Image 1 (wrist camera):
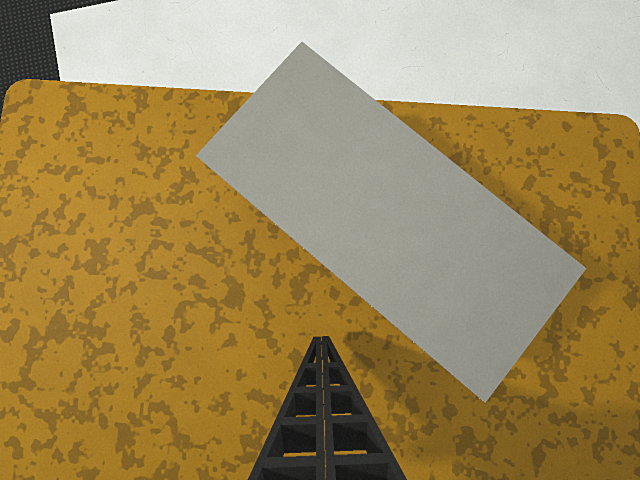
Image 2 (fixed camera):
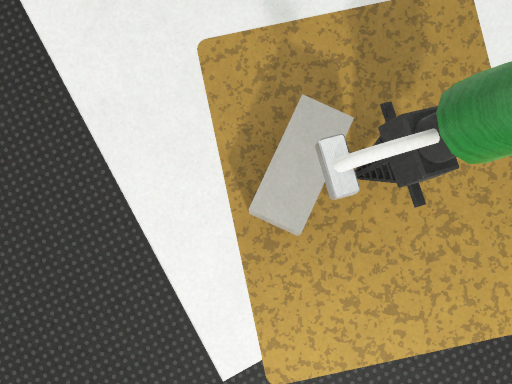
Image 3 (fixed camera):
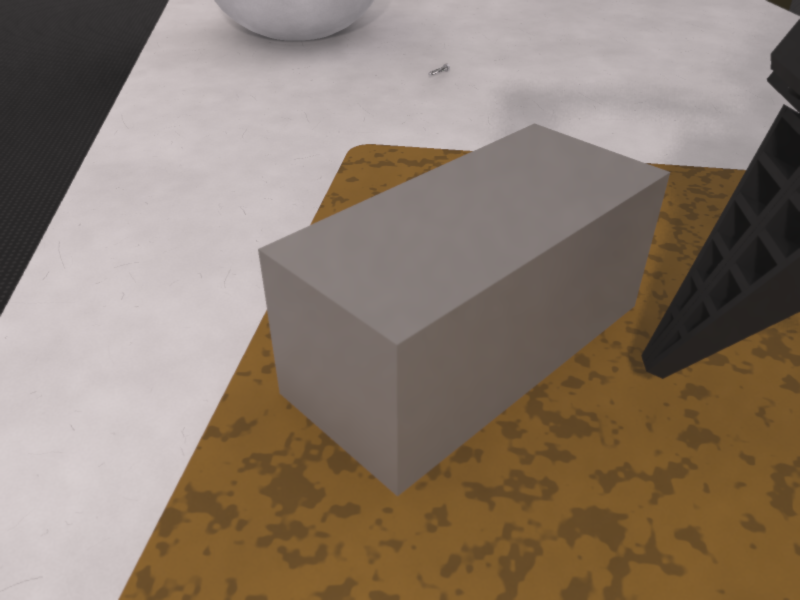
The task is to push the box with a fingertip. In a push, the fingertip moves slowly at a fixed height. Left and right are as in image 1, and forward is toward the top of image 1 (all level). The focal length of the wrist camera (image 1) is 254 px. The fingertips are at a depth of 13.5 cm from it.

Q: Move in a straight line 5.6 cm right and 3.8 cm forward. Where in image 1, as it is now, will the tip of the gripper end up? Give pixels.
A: [423, 270]

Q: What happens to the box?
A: It slides, and turns counterclockwise by about 25° (seen from above).
